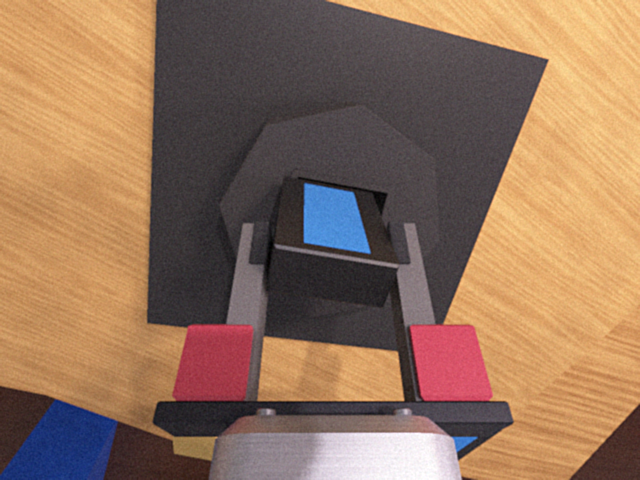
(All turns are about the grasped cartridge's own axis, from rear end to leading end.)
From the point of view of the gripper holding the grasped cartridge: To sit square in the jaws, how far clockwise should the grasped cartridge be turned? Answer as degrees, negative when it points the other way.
-12
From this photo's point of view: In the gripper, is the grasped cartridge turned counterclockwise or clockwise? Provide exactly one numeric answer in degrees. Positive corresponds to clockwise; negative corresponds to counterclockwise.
12
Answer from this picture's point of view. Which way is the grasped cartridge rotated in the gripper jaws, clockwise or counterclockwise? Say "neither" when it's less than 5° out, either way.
Clockwise
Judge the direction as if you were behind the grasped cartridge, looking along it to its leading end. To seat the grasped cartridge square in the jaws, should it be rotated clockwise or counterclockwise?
Counterclockwise
